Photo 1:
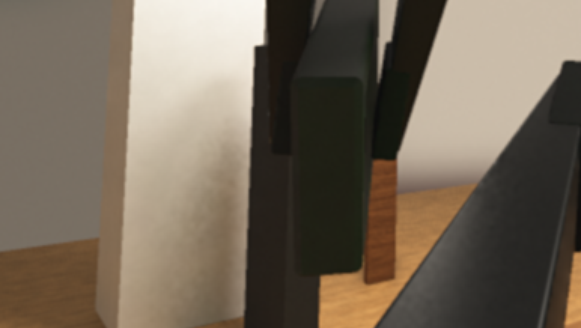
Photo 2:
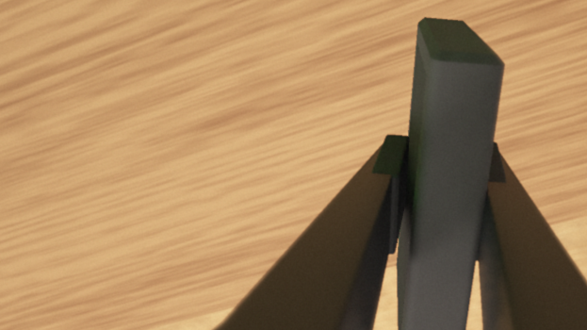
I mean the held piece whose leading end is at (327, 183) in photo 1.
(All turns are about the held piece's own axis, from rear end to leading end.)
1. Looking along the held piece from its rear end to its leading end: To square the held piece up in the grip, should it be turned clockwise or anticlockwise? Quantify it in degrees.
anticlockwise, 8°
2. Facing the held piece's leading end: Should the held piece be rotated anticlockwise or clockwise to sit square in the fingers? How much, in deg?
clockwise, 8°
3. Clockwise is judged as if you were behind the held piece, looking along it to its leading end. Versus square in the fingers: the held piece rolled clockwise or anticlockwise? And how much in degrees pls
clockwise, 8°
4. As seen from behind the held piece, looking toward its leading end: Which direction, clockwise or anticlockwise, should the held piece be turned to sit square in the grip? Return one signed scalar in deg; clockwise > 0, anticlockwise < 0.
-8
